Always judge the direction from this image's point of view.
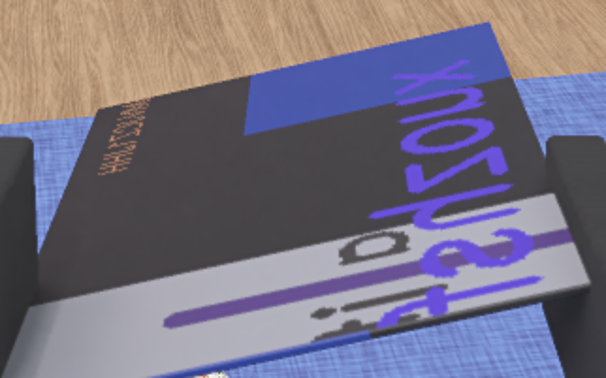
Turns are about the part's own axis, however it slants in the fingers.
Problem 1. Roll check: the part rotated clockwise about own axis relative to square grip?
no
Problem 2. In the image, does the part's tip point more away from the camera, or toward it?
away
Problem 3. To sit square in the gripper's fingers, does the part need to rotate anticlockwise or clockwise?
clockwise
